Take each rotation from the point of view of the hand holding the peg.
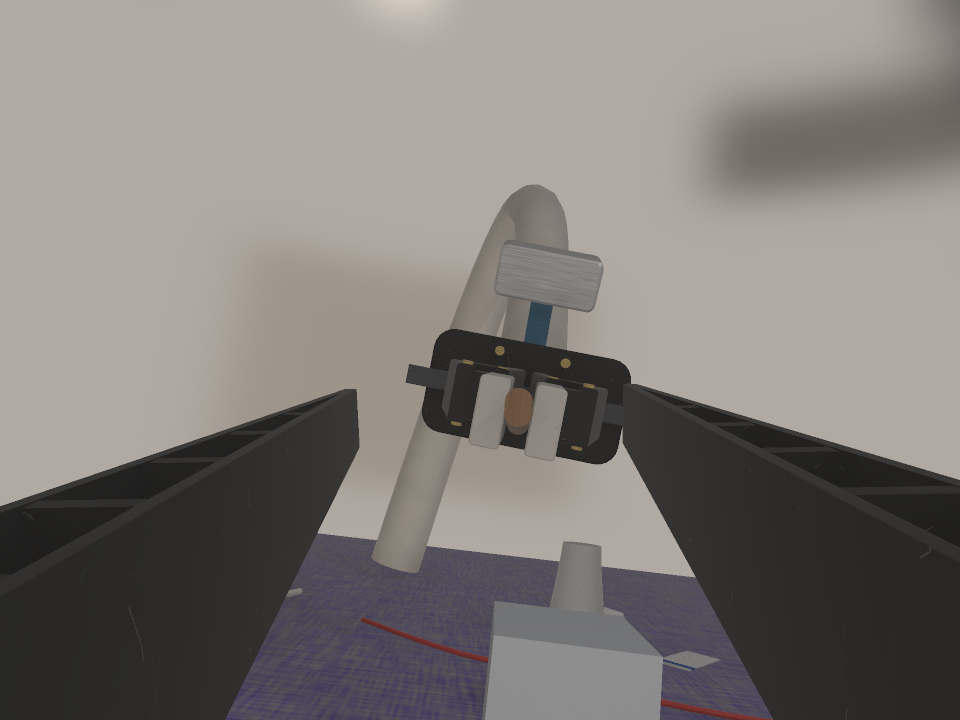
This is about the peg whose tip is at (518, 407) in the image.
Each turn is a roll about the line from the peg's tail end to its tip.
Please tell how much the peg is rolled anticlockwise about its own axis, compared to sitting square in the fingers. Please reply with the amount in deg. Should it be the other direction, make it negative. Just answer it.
-8.3
